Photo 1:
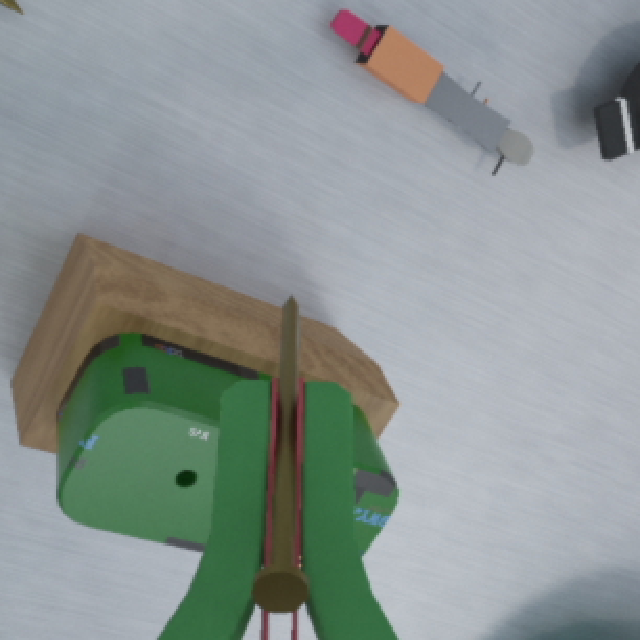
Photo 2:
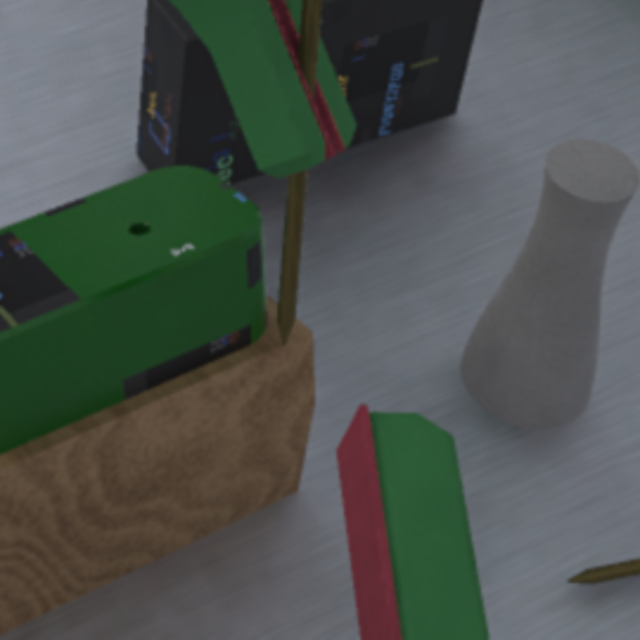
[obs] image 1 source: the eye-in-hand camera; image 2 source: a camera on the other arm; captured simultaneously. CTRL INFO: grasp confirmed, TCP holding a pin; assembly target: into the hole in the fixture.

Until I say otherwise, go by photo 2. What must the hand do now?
Swing the pin's rear end 7 deg left and 12 deg closer to the camera, pivoting on its tip. Move the pin 19.0 mm left and 30.4 mm farther from the camera. Then push it straight in.
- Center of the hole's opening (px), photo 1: (185, 478)
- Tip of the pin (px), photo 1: (291, 295)
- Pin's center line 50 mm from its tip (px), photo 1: (281, 552)
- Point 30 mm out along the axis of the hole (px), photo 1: (213, 635)
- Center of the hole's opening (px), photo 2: (139, 228)
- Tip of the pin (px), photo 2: (283, 345)
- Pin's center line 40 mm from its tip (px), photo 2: (307, 53)
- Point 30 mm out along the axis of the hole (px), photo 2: (123, 51)
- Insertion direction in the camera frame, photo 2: [0.11, 0.88, 0.46]
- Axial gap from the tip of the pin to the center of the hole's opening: 0.2 mm
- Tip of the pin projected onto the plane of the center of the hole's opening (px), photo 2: (284, 346)
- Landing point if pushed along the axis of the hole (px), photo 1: (291, 294)
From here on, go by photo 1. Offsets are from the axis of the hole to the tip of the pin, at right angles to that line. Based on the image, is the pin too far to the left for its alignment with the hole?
No
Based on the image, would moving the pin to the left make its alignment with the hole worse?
No
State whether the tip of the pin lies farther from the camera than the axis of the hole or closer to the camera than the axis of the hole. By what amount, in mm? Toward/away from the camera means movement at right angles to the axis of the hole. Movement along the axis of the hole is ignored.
Closer, 27.4 mm
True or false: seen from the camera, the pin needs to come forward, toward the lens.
False
